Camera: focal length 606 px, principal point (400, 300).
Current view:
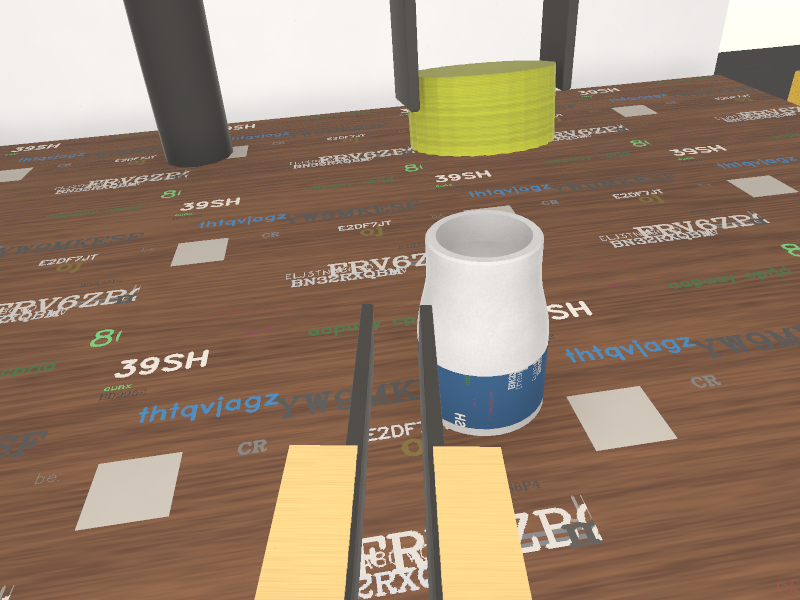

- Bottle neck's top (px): (483, 234)
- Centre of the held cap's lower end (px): (481, 140)
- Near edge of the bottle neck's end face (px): (483, 261)
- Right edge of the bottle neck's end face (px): (541, 234)
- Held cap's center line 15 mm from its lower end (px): (480, 97)
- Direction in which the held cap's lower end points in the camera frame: [0.08, 0.90, 0.42]
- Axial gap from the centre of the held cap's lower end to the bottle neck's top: 36.3 mm
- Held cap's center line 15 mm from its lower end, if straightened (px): (482, 98)
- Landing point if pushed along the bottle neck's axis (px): (480, 231)
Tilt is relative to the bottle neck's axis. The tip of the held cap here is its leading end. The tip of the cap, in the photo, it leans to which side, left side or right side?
right
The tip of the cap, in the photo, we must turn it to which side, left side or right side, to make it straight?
left
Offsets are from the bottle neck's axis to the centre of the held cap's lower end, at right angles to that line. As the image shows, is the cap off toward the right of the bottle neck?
No
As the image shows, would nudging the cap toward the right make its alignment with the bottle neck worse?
No
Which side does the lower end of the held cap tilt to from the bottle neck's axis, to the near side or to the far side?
Near side
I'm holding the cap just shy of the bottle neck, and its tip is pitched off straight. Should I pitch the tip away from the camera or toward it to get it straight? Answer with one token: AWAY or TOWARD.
AWAY
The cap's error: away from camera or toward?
Away from the camera.
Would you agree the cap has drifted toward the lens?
No
